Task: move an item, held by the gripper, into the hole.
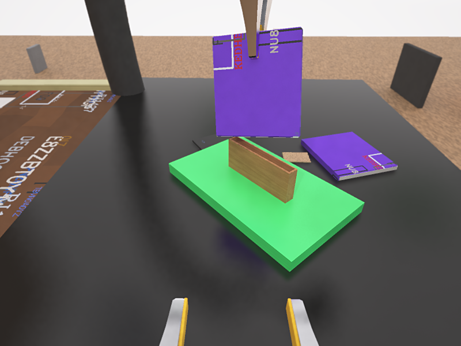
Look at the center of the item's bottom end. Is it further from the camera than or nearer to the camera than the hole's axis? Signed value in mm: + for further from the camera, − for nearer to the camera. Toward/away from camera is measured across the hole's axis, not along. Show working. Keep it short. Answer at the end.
Leading end at (256, 136), hole at (260, 152)
Gap along the axis ≈ 18.6 mm
Pushed straight in, it lands at (255, 155)
Its miss has a component of 2.7 px nearer to the camera
Scale that way ≈ 0.57 px/mm
Offset = 2.7 / 0.57 = 4.7 mm
=> -4.7

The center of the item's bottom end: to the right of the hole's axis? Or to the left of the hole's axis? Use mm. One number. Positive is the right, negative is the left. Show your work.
Leading end at (256, 136), hole at (260, 152)
Gap along the axis ≈ 18.6 mm
Pushed straight in, it lands at (255, 155)
Its miss has a component of 4.7 px to the left
Scale that way ≈ 1.11 px/mm
Offset = 4.7 / 1.11 = 4.2 mm
=> -4.2

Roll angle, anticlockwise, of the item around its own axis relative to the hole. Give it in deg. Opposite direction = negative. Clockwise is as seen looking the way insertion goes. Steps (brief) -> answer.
Across its leading end, its midline runs from (218, 136) to (299, 137)
Matched to the hole, that would run from (229, 133) to (290, 140)
So it's rolled about 29° anticlockwise
=> 29

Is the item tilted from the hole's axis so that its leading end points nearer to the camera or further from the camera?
nearer

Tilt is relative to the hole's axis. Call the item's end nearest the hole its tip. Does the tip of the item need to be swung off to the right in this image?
No.

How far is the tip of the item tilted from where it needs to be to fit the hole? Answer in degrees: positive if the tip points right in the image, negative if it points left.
+4°

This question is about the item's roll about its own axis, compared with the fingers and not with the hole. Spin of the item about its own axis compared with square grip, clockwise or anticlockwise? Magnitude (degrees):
anticlockwise, 5°
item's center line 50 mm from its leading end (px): (256, 76)
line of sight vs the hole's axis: 59°
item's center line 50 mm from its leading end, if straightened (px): (260, 78)
